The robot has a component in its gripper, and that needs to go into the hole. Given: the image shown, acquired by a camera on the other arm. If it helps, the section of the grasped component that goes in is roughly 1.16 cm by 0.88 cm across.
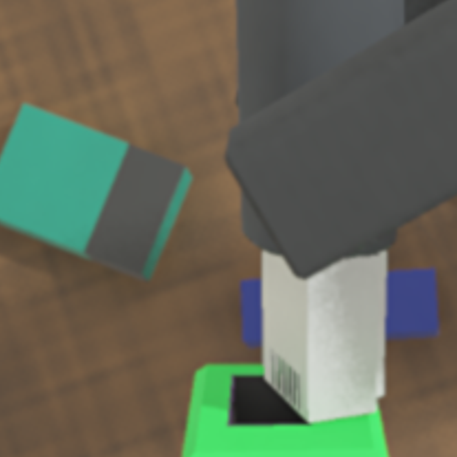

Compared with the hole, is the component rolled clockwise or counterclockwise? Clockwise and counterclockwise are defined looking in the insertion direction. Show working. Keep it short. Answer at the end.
Across its tip, its midline runs from (274, 402) to (361, 389)
Matched to the hole, that would run from (271, 396) to (364, 395)
So it's rolled about 20° counterclockwise
Answer: Counterclockwise

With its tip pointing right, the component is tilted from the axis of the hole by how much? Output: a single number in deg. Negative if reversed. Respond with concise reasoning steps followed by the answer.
Tip at (318, 396)
30 mm back along its center line: (319, 62)
If it were straight, that would be at (316, 63)
The difference has a component of 2.4 px right
At about 12.02 px/mm, that's 2.4 / 12.02 = 0.2 mm
Its back end leans asin(0.2 / 30) = 0° that way
Answer: 0

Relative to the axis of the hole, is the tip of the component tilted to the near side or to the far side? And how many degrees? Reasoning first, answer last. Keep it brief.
Tip at (318, 396)
30 mm back along its center line: (319, 62)
If it were straight, that would be at (316, 63)
The difference has a component of 0.5 px to the far side
At about 1.66 px/mm, that's 0.5 / 1.66 = 0.3 mm
Its back end leans asin(0.3 / 30) = 1° that way, so its tip points to the near side
Answer: Near side, 1°
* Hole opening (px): (269, 399)
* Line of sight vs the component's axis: 68°
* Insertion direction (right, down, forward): [-0.01, 0.90, 0.44]

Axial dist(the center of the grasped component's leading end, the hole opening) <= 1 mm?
Yes
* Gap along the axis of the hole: 0.2 mm
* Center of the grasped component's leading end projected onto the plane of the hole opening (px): (318, 398)
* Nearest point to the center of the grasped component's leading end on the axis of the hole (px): (269, 396)
